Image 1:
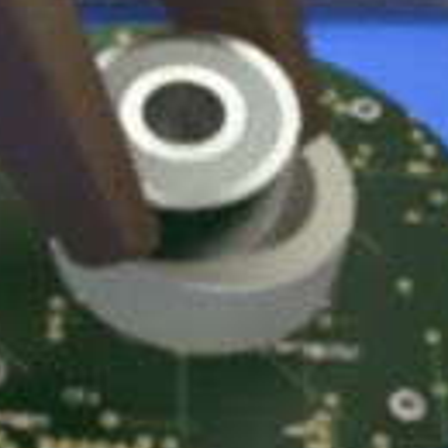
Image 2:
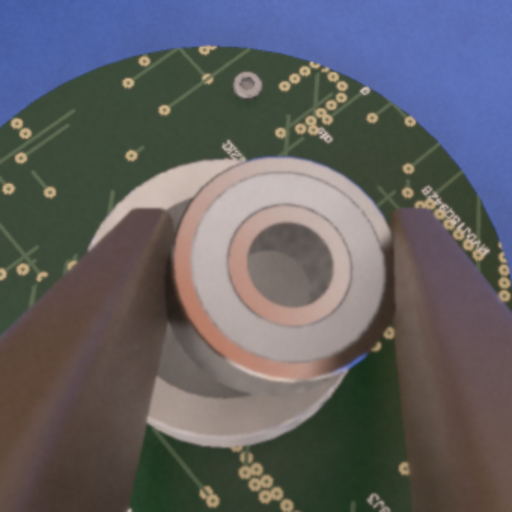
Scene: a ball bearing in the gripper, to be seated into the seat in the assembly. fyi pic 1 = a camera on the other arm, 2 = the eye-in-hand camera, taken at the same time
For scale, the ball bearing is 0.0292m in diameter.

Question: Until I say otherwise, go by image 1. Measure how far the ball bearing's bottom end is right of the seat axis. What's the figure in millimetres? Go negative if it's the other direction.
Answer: -3.8

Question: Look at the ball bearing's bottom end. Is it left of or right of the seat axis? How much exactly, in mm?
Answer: left, 3.8 mm

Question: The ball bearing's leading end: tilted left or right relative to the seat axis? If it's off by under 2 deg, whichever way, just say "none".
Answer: right

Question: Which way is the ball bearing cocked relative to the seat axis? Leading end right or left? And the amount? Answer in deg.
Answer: right, 5 deg

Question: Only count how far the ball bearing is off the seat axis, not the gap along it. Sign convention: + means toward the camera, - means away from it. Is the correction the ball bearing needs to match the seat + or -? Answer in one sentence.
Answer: The correction is -.

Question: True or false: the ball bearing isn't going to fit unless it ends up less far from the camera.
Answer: False

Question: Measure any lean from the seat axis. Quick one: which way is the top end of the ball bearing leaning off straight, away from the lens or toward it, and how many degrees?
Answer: Toward the lens, 9°

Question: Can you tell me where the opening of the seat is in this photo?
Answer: x=209, y=175

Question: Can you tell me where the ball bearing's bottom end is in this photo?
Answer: x=180, y=171

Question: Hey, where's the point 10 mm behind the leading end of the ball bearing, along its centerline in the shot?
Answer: x=183, y=122

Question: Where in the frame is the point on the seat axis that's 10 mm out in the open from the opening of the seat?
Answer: x=221, y=120

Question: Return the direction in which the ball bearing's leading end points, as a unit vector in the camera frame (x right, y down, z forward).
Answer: [0.07, 0.65, 0.76]

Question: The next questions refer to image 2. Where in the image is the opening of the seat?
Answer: x=225, y=291

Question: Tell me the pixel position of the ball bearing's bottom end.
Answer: x=270, y=289

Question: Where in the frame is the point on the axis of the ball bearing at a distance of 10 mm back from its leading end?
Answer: x=287, y=268

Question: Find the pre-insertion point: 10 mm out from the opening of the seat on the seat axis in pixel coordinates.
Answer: x=224, y=271

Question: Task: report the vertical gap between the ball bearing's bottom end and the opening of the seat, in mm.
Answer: 4.2 mm

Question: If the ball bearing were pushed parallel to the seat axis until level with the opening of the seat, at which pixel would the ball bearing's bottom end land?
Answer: x=269, y=297

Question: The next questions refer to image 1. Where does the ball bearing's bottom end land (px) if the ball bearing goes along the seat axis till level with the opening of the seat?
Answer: x=176, y=193
